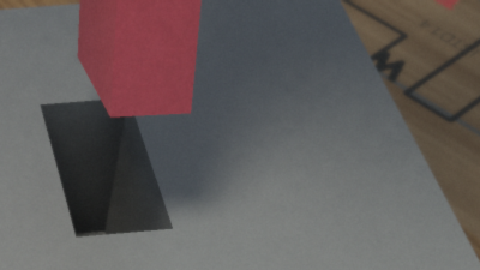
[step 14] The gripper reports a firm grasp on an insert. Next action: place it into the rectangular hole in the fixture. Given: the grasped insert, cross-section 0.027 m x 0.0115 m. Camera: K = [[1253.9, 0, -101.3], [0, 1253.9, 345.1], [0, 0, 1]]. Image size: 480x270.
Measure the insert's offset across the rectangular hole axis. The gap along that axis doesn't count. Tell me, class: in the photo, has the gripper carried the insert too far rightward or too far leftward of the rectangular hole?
It has carried it too far rightward.
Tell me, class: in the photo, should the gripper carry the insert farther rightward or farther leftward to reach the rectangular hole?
It should carry it farther leftward.
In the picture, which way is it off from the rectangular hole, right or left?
right
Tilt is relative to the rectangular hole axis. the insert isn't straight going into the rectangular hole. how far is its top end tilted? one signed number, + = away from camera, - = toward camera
+20°
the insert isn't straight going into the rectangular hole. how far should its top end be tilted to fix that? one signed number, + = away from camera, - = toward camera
-20°
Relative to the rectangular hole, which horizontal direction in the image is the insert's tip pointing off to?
Right
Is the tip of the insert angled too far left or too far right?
Too far right
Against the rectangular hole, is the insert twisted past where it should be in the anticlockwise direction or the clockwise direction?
clockwise
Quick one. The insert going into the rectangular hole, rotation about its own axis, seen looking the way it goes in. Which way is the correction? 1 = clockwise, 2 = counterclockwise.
2
